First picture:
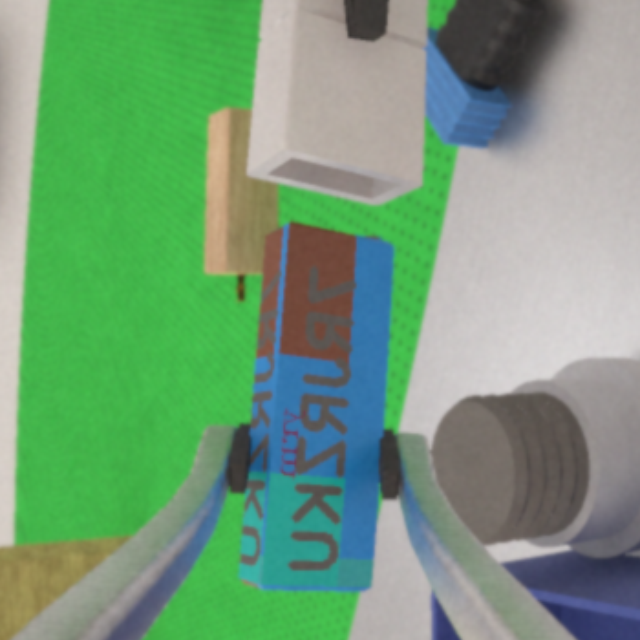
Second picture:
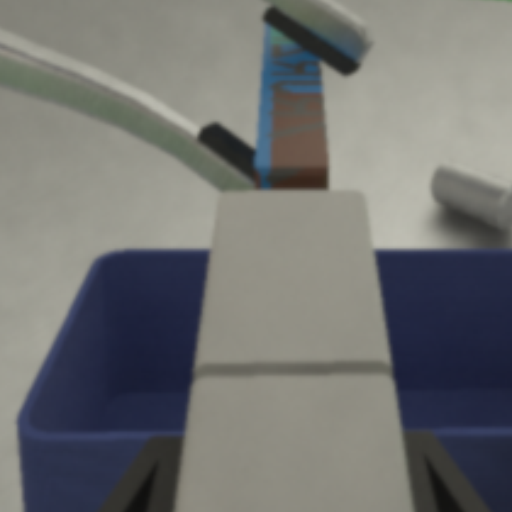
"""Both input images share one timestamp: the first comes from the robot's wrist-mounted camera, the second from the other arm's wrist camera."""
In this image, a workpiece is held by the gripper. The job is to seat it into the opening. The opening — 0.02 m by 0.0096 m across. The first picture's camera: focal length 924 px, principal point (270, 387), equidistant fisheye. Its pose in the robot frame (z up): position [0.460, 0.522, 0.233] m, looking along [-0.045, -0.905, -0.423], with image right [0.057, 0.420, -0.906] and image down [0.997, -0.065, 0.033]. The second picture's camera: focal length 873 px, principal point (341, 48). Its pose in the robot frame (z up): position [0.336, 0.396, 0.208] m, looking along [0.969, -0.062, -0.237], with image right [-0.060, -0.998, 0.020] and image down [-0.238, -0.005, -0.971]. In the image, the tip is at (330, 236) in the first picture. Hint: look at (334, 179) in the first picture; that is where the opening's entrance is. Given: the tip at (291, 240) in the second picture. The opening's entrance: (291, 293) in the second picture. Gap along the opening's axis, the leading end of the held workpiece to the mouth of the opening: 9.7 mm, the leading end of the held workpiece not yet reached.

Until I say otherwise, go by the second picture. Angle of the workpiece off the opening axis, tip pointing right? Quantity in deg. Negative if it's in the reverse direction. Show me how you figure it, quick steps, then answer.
Tip at (291, 240)
50 mm back along its center line: (290, 69)
If it were straight, that would be at (290, 68)
The difference has a component of 0.0 px right
At about 5.9 px/mm, that's 0.0 / 5.9 = 0.0 mm
Its rear end leans asin(0.0 / 50) = 0° that way
So: 0
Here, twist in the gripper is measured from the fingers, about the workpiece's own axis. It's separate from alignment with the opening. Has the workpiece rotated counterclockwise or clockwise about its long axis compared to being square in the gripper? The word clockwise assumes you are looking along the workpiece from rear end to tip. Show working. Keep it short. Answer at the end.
Across its tip, its midline runs from (261, 240) to (321, 240)
Square in the fingers, that would run from (264, 228) to (317, 251)
So it's rolled about 27° clockwise
So: Clockwise
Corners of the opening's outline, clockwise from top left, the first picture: (266, 174), (292, 157), (402, 184), (371, 199)
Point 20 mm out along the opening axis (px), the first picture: (326, 298)
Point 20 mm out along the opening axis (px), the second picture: (290, 193)
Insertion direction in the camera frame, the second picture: [0.06, 0.38, -0.92]
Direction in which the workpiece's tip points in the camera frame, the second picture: [0.06, 0.38, -0.92]
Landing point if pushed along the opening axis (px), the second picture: (291, 293)
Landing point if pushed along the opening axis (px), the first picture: (334, 179)
